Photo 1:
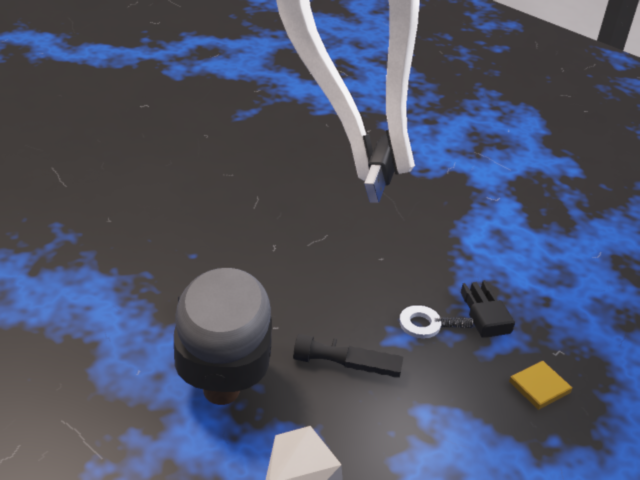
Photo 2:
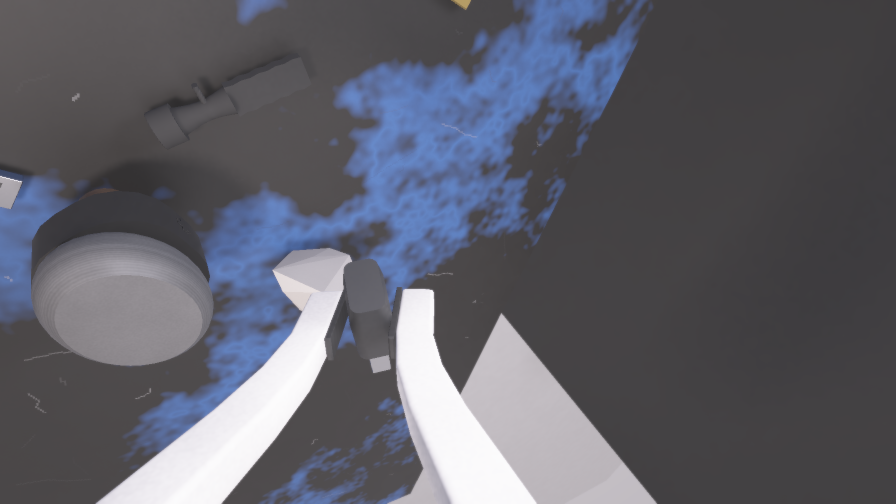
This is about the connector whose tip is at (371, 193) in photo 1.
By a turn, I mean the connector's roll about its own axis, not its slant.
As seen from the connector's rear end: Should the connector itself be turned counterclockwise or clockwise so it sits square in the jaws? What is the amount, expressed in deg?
13° clockwise
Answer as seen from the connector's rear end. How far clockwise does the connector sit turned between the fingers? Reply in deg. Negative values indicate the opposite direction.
-13
